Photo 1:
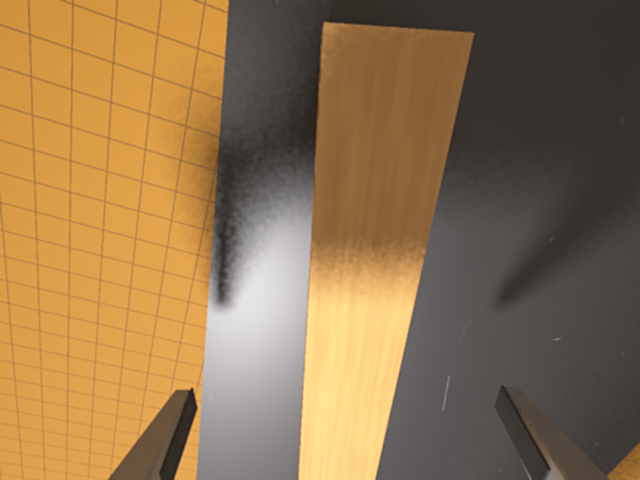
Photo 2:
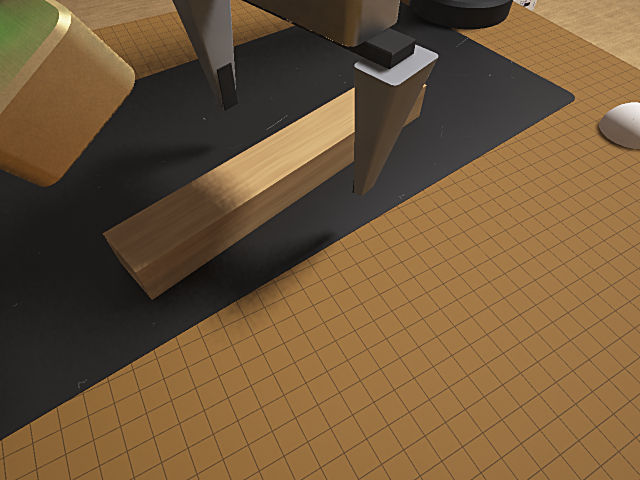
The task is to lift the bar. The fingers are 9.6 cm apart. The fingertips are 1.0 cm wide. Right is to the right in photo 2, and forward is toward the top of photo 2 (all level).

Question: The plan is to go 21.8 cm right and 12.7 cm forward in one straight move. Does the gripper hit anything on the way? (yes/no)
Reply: no
